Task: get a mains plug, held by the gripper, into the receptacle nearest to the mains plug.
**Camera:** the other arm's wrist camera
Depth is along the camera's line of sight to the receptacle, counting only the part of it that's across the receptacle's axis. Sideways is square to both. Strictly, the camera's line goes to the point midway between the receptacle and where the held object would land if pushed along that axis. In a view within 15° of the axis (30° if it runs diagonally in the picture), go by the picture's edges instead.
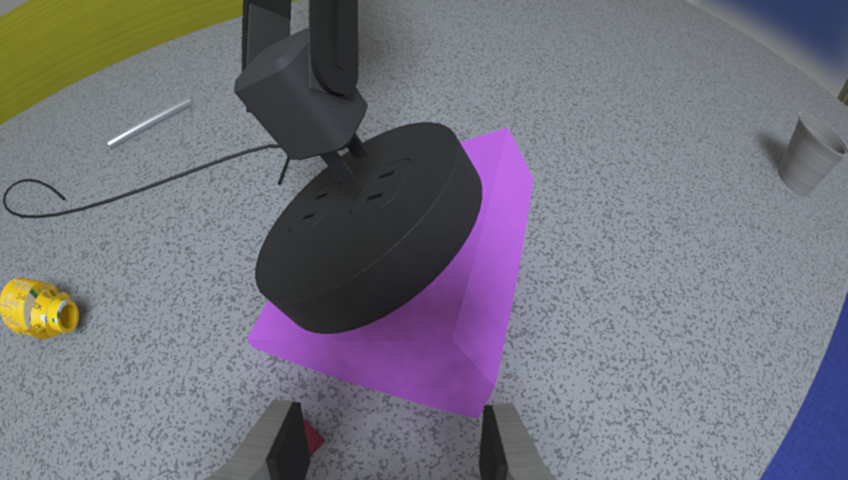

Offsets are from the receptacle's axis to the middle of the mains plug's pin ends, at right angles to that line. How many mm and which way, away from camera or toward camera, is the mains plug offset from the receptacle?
3.5 mm toward the camera.

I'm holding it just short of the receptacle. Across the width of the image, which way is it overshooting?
To the left.

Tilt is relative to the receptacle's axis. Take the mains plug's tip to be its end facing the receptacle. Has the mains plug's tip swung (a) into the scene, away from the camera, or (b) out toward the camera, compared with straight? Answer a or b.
a

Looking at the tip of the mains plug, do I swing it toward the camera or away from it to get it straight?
Toward

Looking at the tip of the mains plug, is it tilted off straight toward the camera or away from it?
Away
